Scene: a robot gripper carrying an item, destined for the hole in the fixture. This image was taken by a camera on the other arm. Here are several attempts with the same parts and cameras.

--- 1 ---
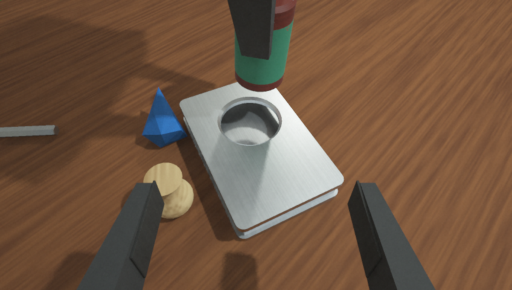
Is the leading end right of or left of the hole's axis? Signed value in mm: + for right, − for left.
+5

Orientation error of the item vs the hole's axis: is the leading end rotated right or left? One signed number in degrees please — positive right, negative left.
-3

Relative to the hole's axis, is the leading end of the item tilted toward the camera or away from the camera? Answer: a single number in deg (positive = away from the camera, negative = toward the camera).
+1

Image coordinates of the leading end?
(258, 77)

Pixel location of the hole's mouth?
(249, 119)

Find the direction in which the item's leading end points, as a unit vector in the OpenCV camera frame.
[-0.06, 0.58, 0.82]

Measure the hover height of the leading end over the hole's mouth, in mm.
19 mm

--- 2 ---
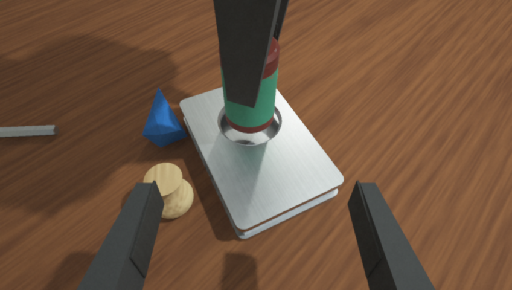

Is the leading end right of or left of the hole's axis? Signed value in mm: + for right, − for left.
0

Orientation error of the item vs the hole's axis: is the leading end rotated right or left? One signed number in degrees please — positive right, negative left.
0

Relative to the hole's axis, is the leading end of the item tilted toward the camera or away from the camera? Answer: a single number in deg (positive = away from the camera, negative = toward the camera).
0

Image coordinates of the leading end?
(249, 116)

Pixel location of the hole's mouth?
(249, 119)

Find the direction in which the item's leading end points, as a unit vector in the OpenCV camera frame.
[-0.01, 0.59, 0.81]

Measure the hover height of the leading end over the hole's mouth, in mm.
3 mm

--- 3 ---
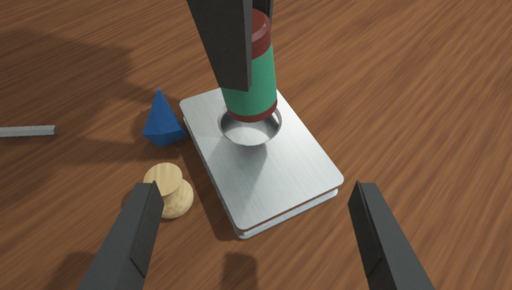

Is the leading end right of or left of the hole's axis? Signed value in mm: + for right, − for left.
+2

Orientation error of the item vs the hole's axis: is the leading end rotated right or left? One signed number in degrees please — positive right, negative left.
+8

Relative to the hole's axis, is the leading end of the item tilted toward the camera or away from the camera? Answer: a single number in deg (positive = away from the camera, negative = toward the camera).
-1

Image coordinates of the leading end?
(252, 105)

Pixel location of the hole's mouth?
(249, 119)

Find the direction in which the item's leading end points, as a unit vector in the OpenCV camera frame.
[0.13, 0.60, 0.79]

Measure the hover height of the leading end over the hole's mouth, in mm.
15 mm

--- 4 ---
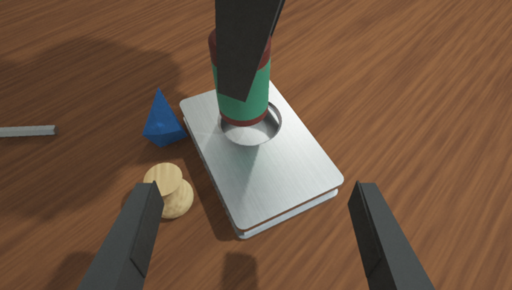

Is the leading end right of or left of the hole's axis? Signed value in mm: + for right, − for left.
-4

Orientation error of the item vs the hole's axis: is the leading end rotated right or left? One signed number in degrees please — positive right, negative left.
+1

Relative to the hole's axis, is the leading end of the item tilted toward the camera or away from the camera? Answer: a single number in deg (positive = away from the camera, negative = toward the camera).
+2

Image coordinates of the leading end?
(243, 109)

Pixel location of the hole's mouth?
(249, 119)

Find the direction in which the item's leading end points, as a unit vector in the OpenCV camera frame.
[0.00, 0.56, 0.83]

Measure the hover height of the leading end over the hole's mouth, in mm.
8 mm

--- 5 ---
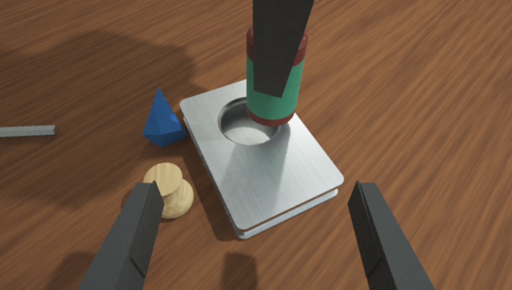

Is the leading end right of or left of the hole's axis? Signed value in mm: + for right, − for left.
+13

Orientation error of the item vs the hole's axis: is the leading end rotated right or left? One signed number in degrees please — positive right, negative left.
-1

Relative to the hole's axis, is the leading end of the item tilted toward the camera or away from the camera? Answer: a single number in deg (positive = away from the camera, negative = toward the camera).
-3

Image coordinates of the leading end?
(270, 110)

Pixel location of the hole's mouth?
(249, 119)

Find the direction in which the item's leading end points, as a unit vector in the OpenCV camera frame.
[-0.03, 0.63, 0.78]

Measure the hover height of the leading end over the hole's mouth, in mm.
7 mm

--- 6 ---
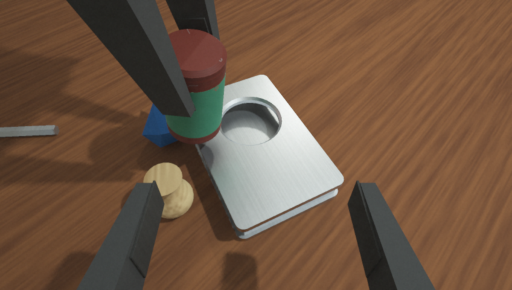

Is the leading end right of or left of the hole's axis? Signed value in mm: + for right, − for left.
-33

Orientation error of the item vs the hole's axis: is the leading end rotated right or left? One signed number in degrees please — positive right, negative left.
-7

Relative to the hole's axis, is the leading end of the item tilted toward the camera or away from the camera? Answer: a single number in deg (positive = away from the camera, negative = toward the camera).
+4

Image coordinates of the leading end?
(194, 123)

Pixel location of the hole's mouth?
(249, 119)

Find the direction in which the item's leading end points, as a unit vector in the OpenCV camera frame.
[-0.15, 0.54, 0.83]

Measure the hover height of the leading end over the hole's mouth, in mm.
13 mm

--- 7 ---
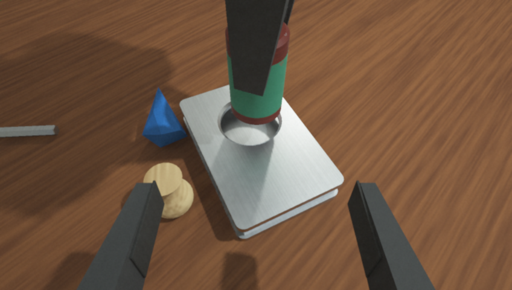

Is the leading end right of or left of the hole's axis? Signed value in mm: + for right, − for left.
+4

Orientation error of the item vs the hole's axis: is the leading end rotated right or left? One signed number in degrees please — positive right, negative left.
0

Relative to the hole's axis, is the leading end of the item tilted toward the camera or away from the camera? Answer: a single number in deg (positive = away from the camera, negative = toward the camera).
0

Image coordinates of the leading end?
(256, 107)

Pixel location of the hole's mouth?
(249, 119)

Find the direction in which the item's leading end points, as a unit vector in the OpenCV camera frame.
[-0.01, 0.59, 0.81]

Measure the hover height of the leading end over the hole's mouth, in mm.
12 mm

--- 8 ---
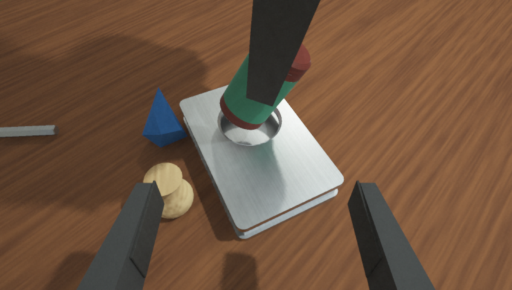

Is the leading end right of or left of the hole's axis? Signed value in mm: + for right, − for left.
-6

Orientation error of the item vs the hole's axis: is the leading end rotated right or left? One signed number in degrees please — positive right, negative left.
-29

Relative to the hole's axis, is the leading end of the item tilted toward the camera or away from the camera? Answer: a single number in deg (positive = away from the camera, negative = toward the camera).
-3

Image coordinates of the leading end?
(240, 112)

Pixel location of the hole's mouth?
(249, 119)

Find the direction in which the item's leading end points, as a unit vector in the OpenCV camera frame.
[-0.50, 0.56, 0.66]

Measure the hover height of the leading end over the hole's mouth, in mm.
7 mm
